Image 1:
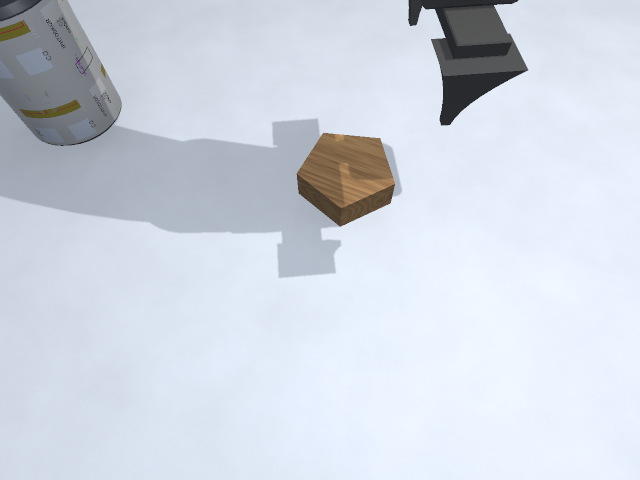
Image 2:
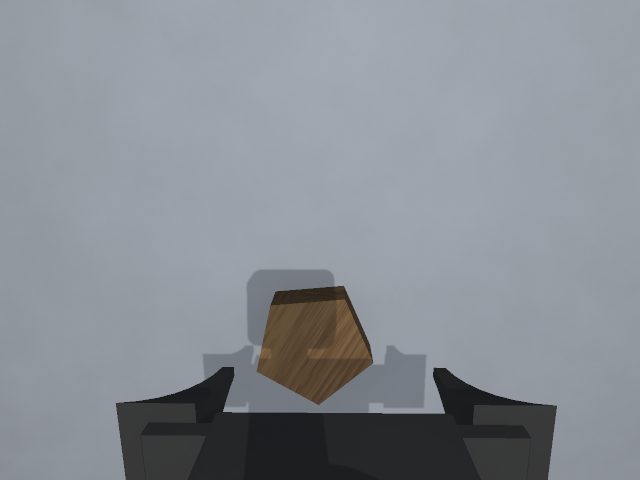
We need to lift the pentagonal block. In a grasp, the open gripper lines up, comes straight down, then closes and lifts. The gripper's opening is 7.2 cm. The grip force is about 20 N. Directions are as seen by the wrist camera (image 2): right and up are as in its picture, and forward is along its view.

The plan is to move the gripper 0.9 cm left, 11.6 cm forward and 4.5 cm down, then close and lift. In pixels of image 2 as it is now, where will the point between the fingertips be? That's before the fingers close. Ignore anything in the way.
(313, 388)

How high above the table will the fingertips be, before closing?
0.7 cm

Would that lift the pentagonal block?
No
